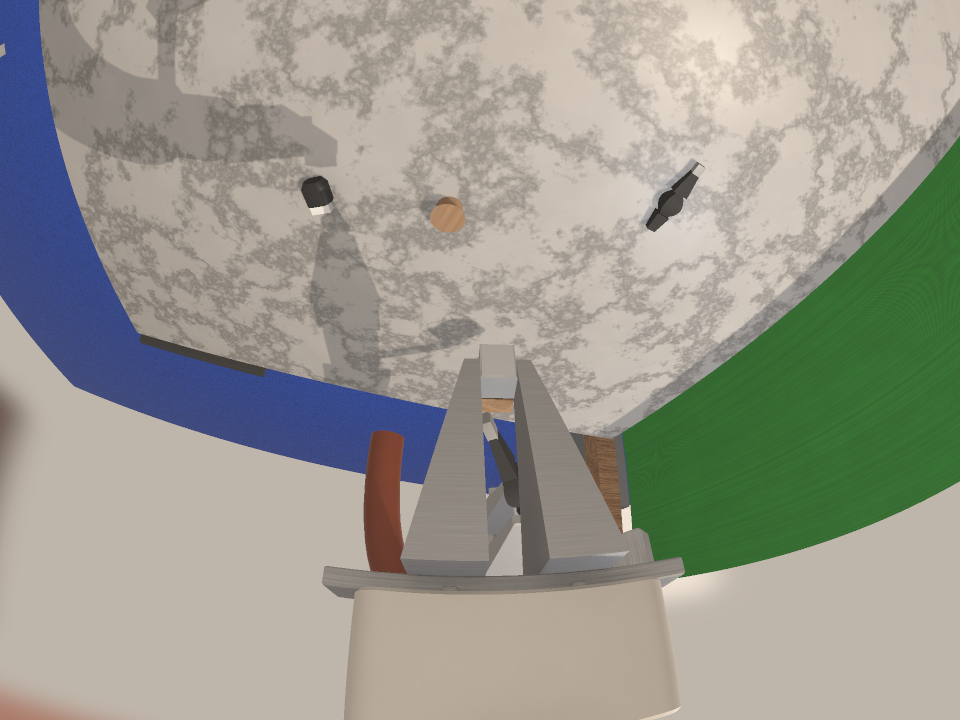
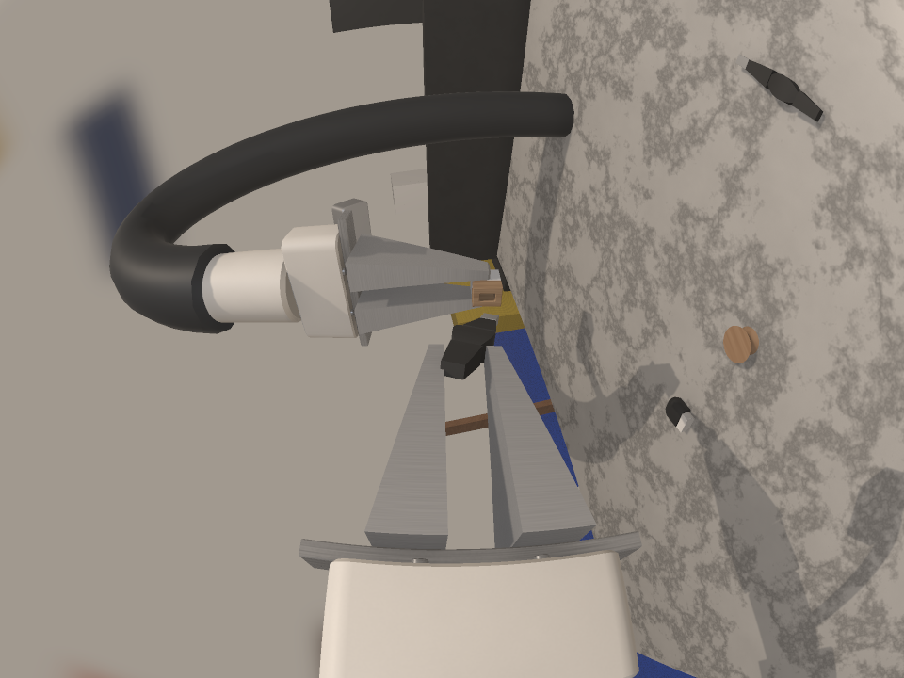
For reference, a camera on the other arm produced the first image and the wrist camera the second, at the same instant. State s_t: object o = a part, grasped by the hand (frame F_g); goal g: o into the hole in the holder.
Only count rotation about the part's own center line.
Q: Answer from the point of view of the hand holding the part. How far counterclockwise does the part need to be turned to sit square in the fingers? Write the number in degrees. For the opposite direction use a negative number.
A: 3.8

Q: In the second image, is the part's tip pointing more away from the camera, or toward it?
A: Away
